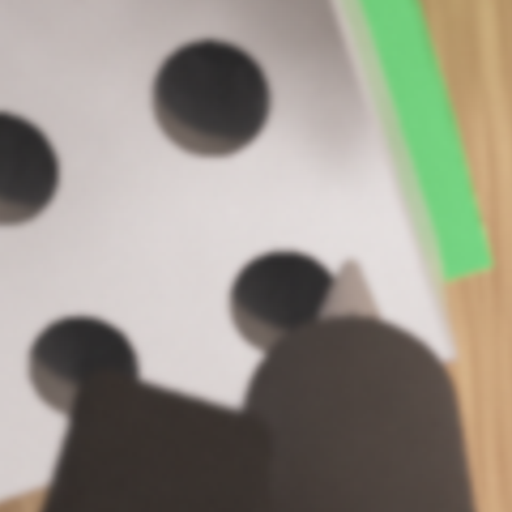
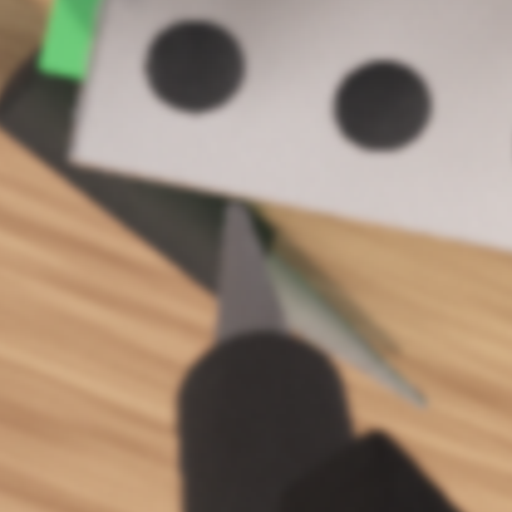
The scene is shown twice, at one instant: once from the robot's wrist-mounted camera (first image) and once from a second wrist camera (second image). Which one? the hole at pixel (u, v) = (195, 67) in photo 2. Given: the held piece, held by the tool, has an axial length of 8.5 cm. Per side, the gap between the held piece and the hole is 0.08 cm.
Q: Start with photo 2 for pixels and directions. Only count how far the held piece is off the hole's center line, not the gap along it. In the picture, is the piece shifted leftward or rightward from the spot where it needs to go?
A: It's shifted rightward.
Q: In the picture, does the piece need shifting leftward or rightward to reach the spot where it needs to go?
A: It needs shifting leftward.
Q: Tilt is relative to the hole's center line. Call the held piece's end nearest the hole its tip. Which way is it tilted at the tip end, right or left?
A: left
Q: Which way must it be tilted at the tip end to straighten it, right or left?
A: right
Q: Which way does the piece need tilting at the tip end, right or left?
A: Right
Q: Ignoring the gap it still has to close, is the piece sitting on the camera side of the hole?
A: No
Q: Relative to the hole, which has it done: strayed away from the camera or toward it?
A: away
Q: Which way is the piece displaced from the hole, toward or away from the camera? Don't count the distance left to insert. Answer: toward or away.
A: away
